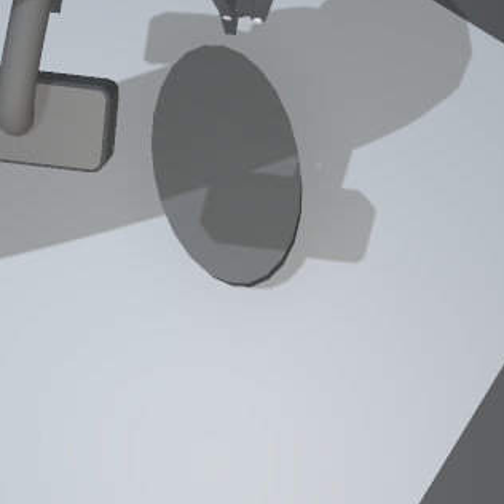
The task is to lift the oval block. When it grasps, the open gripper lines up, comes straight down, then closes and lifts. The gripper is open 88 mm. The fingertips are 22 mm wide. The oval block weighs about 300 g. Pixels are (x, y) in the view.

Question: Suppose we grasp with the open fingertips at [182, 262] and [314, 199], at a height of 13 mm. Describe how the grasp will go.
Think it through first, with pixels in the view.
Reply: Way in: clear.
The fingers overlap it by 21 mm from their tips.
Width at the pads: 78 mm
Once gripped, the pads press on it about 20° from head-on.
Weight: about 300 g
Center of mass: [228, 166], 41 mm horizontally from the middle of where it's gripped
The pads can hold that.
Answer: It's held firmly, and lifts cleanly.
